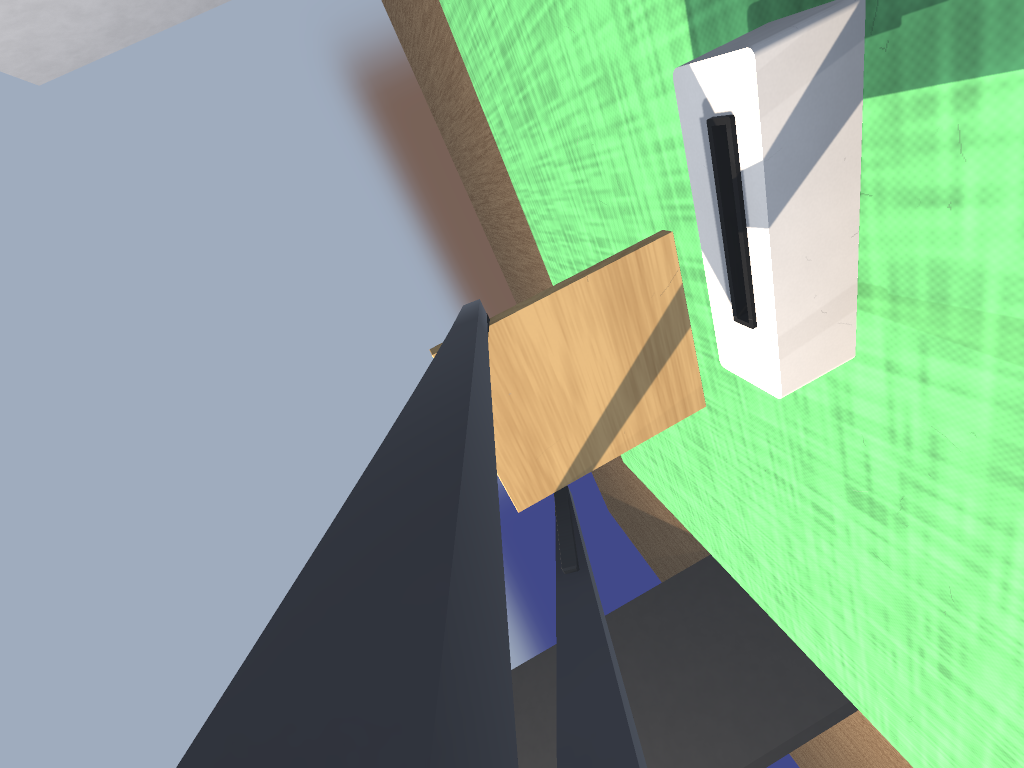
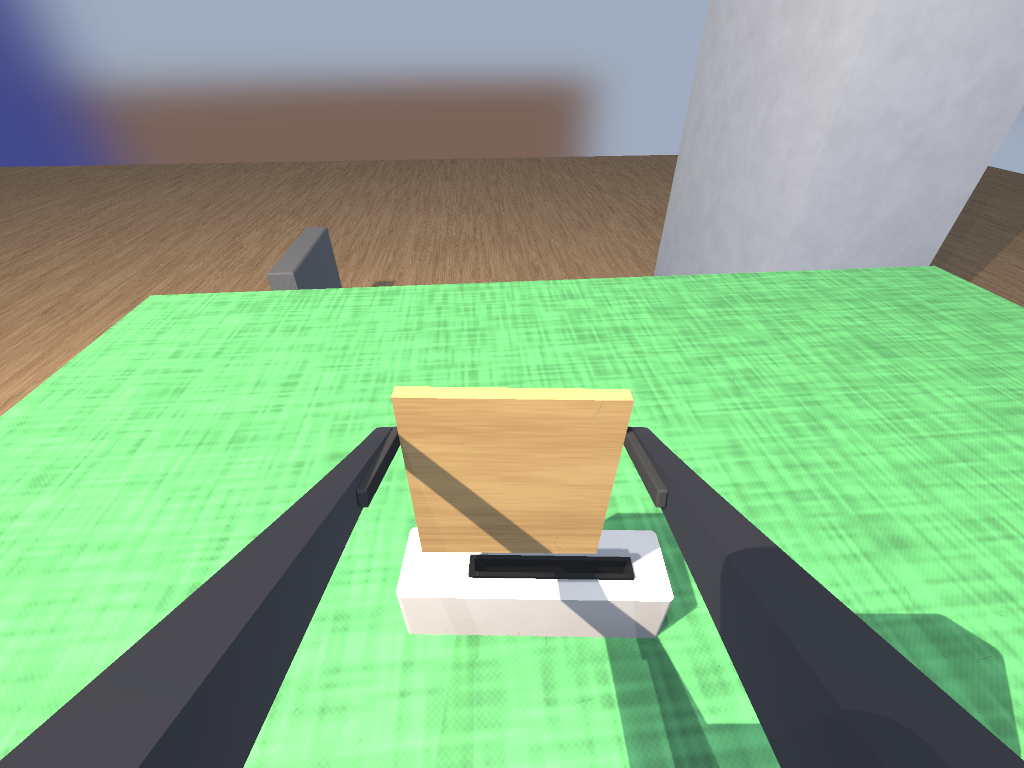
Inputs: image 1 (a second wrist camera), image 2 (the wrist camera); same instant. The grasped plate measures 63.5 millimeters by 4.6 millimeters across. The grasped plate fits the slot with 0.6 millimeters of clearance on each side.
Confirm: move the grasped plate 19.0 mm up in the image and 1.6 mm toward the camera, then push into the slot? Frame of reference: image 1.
Yes. It's already straight, so go ahead.
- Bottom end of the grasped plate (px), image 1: [687, 326]
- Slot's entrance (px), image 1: [732, 234]
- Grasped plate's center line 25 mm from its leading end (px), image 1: [619, 363]
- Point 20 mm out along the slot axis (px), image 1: [678, 262]
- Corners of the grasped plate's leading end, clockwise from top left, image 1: [663, 229], [673, 231], [706, 406], [697, 400]
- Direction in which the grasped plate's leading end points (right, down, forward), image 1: [0.88, -0.47, 0.10]
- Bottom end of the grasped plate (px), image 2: [509, 547]
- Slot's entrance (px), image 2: [550, 566]
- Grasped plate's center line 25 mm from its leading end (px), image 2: [510, 506]
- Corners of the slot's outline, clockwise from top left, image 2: [474, 558], [626, 560], [629, 573], [473, 571]
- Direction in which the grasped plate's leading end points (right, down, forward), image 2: [-0.02, 0.78, 0.63]
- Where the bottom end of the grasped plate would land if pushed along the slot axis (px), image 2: [509, 585]
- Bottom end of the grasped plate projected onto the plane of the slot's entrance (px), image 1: [757, 288]
